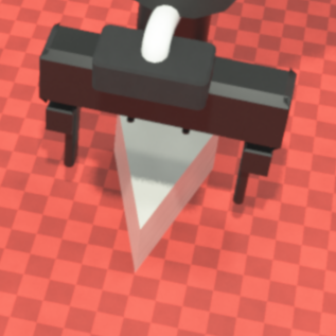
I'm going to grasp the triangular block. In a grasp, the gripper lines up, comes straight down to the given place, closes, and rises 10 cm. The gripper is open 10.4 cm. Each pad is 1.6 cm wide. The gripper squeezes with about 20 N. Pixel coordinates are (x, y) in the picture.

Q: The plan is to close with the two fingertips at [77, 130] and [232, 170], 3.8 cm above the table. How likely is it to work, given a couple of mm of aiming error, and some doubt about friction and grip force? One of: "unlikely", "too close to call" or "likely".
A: likely
